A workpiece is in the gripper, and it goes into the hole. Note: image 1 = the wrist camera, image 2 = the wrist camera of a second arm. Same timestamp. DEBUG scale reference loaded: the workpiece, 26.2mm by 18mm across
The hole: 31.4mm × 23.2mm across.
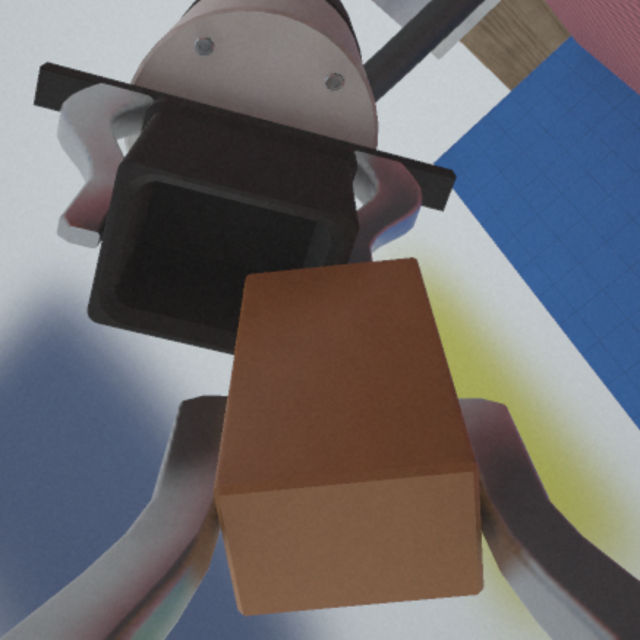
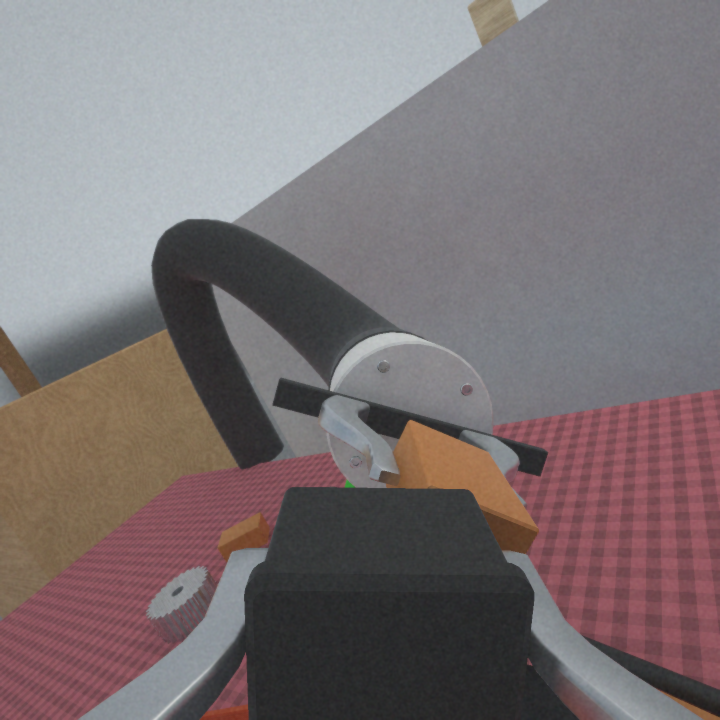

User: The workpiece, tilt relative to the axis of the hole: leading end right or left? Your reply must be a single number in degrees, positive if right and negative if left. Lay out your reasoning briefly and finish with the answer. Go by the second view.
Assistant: Leading end at [467, 543]
30 mm back along its center line: [441, 476]
If it were straight, that would be at [441, 478]
The difference has a component of 0.9 px right
At about 3.66 px/mm, that's 0.9 / 3.66 = 0.2 mm
Its tail end leans asin(0.2 / 30) = 0° that way
Answer: 0

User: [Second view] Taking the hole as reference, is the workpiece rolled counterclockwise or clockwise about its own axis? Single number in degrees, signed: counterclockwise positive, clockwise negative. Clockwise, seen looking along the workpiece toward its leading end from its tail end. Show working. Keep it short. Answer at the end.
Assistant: Across its leading end, its midline runs from [414, 522] to [519, 564]
Matched to the hole, that would run from [408, 542] to [525, 544]
So it's rolled about 23° counterclockwise
Answer: 23

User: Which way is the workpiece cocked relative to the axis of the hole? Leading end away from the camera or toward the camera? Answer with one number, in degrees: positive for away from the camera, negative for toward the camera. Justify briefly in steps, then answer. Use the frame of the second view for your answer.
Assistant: Leading end at [467, 543]
30 mm back along its center line: [441, 476]
If it were straight, that would be at [441, 478]
The difference has a component of 1.4 px toward the camera
At about 3.34 px/mm, that's 1.4 / 3.34 = 0.4 mm
Its tail end leans asin(0.4 / 30) = 1° that way, so its leading end points away from the camera
Answer: 1

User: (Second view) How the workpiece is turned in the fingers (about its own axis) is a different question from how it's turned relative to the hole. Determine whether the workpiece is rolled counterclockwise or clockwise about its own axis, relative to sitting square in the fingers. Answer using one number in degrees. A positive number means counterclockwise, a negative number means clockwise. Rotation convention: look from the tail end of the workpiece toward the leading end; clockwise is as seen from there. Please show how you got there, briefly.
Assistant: Across its leading end, its midline runs from [414, 522] to [519, 564]
Square in the fingers, that would run from [411, 529] to [522, 557]
So it's rolled about 8° counterclockwise
Answer: 8
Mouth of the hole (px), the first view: [220, 272]
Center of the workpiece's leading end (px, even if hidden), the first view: [336, 313]
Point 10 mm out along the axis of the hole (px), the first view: [211, 308]
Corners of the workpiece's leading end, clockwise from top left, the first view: [249, 275], [413, 258], [420, 350], [264, 365]
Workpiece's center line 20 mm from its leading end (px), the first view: [343, 407]
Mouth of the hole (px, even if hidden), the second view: [377, 553]
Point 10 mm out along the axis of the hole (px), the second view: [375, 526]
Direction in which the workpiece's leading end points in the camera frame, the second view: [0.01, 0.23, -0.97]
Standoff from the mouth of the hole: 3.0 mm
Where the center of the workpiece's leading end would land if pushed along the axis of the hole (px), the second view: [470, 552]
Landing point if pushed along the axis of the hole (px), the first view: [336, 302]

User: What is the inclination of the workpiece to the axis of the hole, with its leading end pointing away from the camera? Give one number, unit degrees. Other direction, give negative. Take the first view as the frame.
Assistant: -1

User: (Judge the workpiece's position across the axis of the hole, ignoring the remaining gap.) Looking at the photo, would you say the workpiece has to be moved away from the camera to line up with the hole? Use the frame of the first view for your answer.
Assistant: No

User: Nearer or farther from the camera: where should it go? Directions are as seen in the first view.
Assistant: nearer

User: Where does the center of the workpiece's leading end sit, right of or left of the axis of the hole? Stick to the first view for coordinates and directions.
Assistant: Right

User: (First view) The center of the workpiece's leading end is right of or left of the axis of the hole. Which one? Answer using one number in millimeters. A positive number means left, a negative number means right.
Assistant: -18.7
